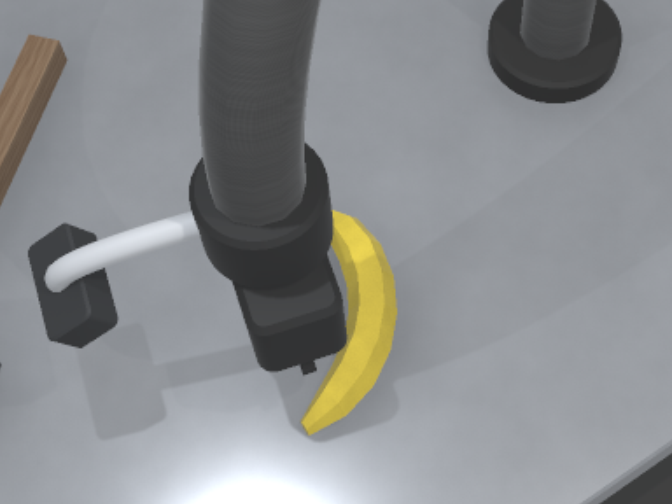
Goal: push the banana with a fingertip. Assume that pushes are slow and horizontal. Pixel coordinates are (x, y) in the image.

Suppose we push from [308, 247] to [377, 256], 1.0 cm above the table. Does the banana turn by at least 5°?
Yes
